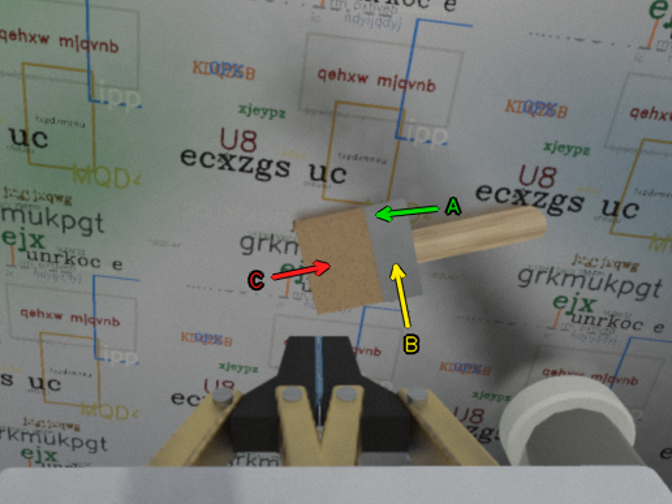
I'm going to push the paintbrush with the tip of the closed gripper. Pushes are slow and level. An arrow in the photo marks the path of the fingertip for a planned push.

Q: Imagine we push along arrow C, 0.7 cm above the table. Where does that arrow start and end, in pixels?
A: From (273, 277) to (327, 266)

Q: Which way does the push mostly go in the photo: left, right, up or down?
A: right

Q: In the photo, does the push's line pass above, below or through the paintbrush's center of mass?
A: Through it

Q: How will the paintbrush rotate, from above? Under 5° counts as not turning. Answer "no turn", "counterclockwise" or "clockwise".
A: no turn
